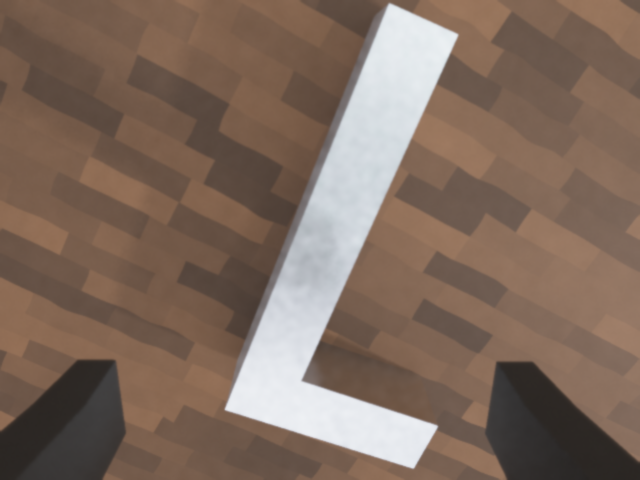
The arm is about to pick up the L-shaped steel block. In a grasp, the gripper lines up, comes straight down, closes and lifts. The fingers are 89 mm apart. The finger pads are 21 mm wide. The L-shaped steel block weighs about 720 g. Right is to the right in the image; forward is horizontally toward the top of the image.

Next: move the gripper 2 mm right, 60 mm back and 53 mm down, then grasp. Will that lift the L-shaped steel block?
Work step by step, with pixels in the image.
Open fingertips: (199, 441) and (430, 441)
Their height above the table: 6 mm
Way in: clear.
The fingers overlap it by 23 mm from their tips.
They only catch its edge, so the first finger pushes it aside.
Answer: No

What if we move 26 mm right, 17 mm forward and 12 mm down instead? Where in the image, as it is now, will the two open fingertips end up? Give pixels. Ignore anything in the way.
(232, 308) and (581, 310)

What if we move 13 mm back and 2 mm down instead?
(131, 434) and (481, 435)

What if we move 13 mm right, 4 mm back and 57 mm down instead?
(220, 304) and (470, 306)

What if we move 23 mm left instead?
(23, 398) and (395, 400)
